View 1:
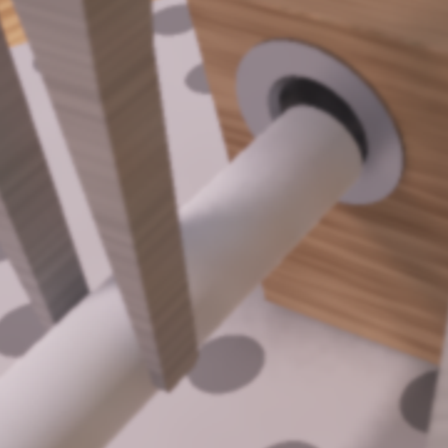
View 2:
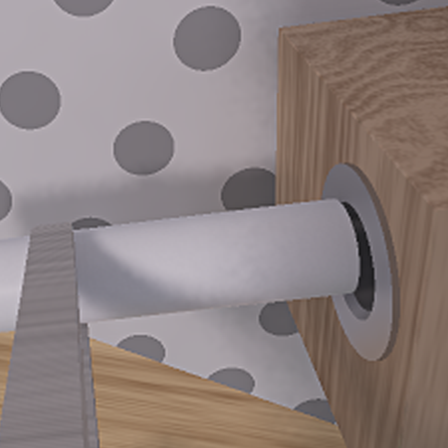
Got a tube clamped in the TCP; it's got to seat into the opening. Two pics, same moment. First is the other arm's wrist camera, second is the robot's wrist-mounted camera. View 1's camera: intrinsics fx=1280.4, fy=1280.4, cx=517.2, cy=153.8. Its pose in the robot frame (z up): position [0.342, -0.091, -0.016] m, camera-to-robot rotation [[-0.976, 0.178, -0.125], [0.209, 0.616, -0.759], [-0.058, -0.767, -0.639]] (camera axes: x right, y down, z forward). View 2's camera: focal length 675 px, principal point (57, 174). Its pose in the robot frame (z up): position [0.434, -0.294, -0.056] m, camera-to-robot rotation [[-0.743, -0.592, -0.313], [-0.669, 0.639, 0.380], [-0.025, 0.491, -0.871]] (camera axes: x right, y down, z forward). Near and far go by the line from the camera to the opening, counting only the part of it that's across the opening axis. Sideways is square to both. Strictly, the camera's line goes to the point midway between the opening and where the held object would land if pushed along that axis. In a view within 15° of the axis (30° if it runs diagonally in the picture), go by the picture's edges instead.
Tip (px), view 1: (320, 147)
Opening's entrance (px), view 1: (317, 125)
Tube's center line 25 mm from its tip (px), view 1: (234, 232)
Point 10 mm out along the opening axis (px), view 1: (284, 158)
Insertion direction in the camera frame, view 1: [0.46, -0.59, 0.66]
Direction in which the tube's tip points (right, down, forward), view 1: [0.46, -0.57, 0.68]
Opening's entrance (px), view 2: (351, 260)
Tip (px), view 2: (340, 245)
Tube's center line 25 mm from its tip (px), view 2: (205, 261)
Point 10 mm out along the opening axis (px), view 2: (294, 265)
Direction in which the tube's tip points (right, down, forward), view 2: [0.99, -0.13, -0.07]
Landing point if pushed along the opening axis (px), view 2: (342, 245)
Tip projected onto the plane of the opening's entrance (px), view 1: (321, 146)

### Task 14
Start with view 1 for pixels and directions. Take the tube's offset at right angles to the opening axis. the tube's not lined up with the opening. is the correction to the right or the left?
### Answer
to the left

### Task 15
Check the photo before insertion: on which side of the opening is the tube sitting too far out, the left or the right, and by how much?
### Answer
The right, 3.1 mm

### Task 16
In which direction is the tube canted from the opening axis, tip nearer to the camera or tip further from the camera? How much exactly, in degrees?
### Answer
1° further

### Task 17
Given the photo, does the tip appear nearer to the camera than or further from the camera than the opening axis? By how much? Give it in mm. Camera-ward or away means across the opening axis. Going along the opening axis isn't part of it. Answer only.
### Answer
3.5 mm further

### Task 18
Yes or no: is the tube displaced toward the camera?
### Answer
No
